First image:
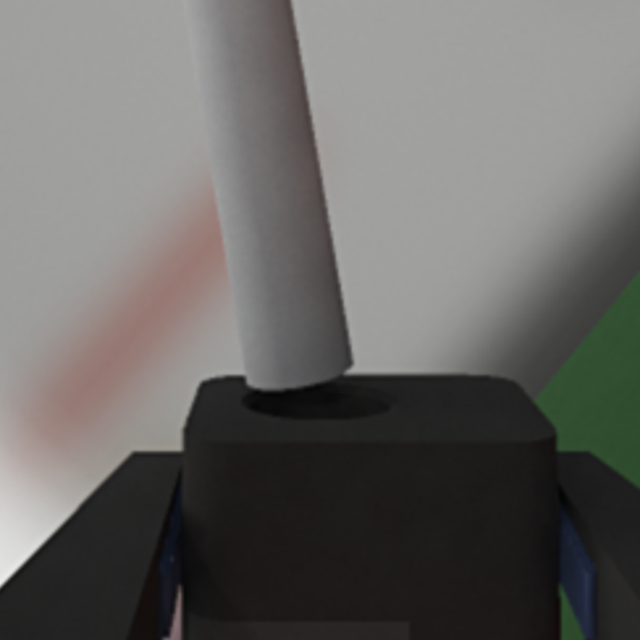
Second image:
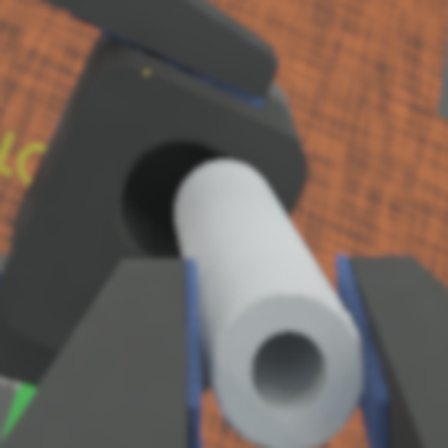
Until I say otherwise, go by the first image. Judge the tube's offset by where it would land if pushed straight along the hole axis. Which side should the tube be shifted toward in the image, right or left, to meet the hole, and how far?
Right, 2 mm
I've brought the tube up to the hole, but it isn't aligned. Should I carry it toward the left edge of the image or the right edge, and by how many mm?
The right edge, 2 mm
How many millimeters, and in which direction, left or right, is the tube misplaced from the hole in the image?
2 mm, left
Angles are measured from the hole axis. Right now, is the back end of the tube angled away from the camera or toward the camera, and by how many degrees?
Toward the camera, 3 degrees
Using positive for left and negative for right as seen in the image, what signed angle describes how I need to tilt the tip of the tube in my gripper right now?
10°
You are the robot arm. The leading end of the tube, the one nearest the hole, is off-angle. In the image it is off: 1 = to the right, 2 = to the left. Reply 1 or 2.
1
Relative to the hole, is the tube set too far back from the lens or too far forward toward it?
Too far back from the lens, 6 mm.
